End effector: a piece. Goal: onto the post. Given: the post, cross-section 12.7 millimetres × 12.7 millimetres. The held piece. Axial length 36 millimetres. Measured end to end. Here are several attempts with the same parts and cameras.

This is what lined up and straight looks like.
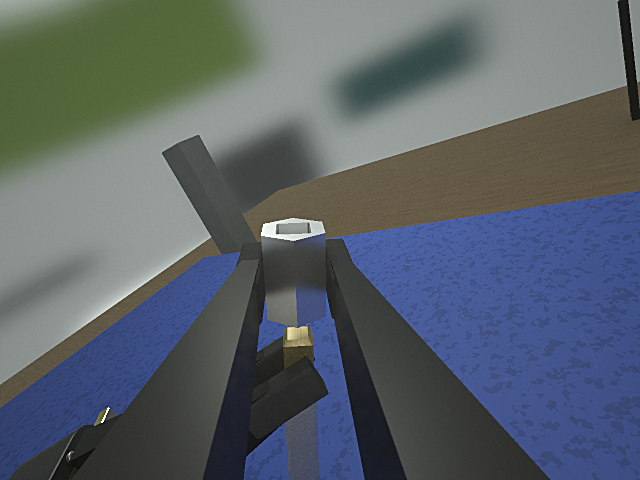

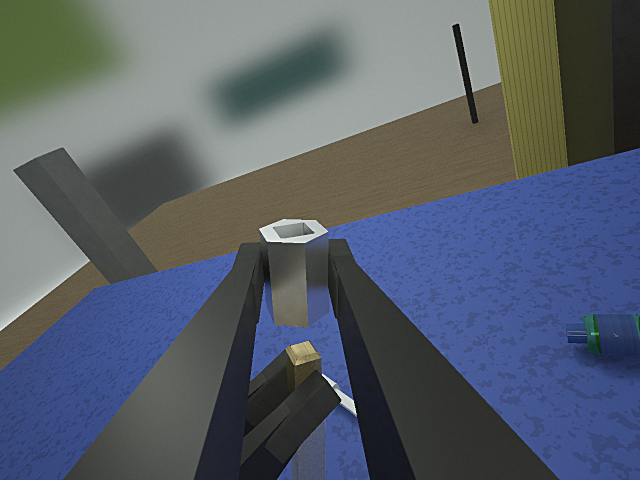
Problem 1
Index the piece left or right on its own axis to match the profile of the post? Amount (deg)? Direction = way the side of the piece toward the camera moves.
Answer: 2° right

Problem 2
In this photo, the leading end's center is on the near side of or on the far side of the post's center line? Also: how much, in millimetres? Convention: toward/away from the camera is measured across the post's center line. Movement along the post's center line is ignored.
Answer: 0.8 mm to the far side

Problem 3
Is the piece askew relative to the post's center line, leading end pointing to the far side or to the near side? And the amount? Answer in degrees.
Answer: 3° to the far side

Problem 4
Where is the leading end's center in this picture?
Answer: (297, 309)

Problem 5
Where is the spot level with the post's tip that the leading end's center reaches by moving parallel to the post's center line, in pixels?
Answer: (299, 348)

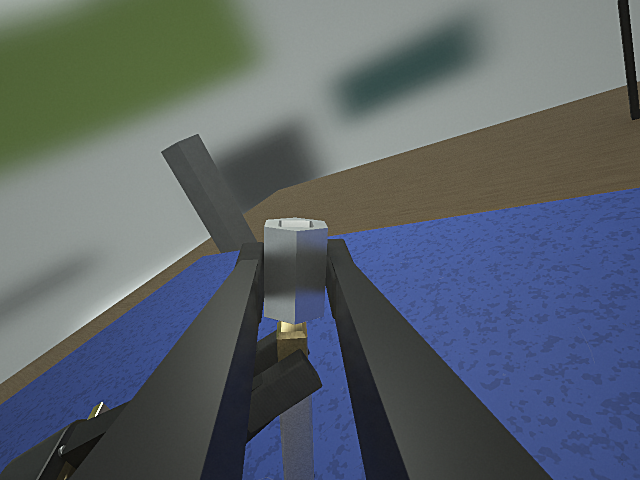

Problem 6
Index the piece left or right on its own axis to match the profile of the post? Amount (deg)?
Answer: 0°

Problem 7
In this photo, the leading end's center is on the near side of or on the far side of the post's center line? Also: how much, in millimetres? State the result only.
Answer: 2.2 mm to the near side

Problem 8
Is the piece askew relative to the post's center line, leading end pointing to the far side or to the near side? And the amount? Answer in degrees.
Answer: 7° to the near side

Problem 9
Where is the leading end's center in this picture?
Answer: (294, 309)

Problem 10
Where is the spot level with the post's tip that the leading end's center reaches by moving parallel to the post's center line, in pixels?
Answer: (294, 328)

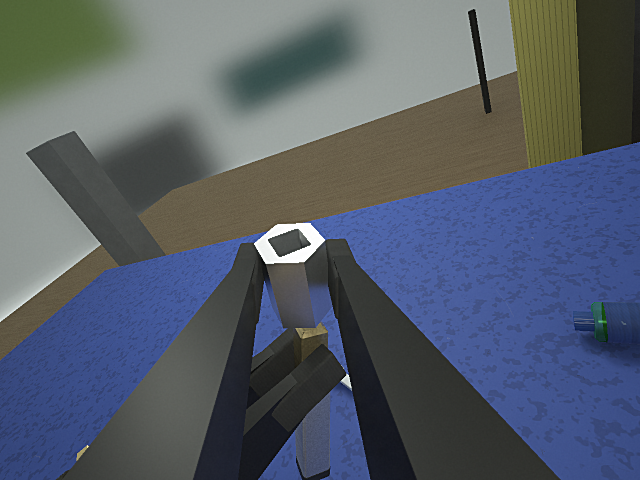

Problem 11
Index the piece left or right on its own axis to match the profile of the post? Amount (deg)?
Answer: 4° left

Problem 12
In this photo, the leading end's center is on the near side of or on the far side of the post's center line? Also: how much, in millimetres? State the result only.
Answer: 0.1 mm to the near side

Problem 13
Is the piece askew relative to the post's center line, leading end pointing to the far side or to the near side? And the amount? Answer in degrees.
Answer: 15° to the far side

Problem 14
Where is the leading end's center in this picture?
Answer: (302, 306)

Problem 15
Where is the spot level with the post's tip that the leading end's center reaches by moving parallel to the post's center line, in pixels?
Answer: (302, 323)

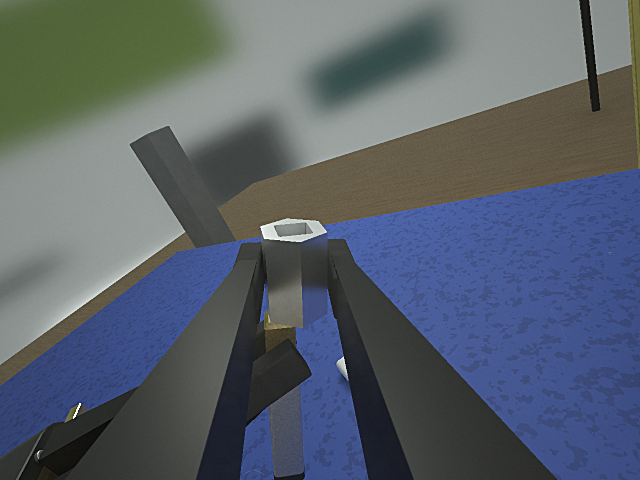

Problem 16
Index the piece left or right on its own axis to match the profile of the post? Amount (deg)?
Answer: 6° left

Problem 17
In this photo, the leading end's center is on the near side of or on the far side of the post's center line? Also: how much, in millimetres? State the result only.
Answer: 0.1 mm to the far side

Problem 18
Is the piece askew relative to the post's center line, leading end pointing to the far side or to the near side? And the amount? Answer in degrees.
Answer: 0°

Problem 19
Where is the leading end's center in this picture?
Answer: (296, 309)

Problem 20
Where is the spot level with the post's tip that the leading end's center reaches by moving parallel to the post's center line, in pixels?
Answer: (296, 313)
